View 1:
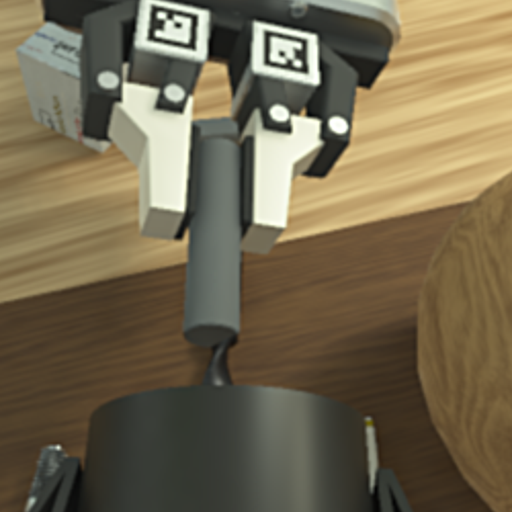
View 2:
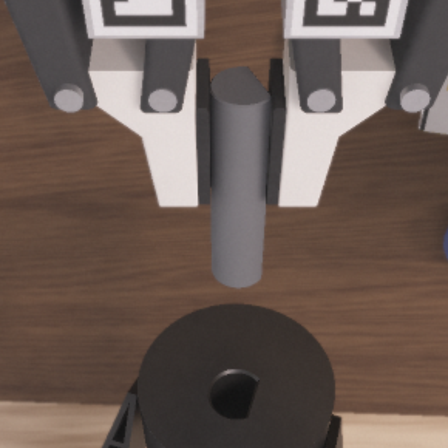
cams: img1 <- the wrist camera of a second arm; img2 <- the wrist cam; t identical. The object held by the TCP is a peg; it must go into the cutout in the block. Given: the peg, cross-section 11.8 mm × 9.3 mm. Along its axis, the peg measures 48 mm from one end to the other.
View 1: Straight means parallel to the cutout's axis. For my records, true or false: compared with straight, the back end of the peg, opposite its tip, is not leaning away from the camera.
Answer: False
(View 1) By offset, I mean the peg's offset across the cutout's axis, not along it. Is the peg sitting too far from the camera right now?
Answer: Yes
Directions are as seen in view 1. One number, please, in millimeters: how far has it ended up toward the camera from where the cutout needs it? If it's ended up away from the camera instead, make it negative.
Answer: -19 mm
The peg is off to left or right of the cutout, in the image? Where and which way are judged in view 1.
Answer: Left
